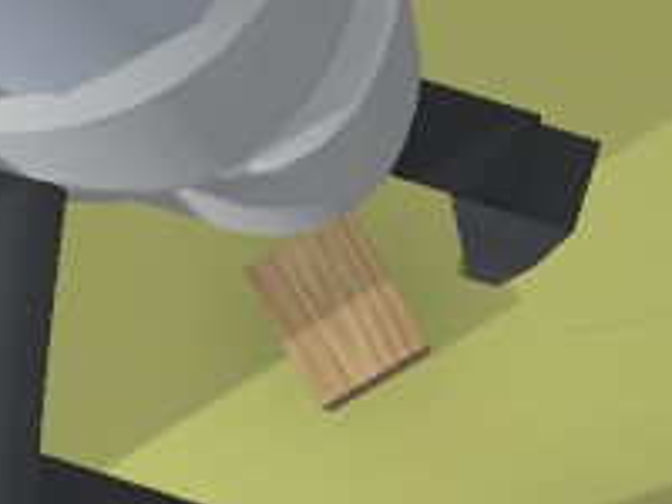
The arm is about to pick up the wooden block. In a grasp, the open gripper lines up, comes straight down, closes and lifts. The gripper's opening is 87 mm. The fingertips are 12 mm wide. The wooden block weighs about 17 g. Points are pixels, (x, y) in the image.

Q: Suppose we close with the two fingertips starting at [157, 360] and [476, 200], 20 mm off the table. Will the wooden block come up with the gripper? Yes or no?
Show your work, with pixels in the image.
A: Way in: clear.
The fingers overlap it by 5 mm from their tips.
Width at the pads: 30 mm
Once gripped, the pads press on it head-on.
Weight: about 17 g
Center of mass: [339, 312], 8 mm horizontally from the middle of where it's gripped
The pads can hold that.
Answer: Yes
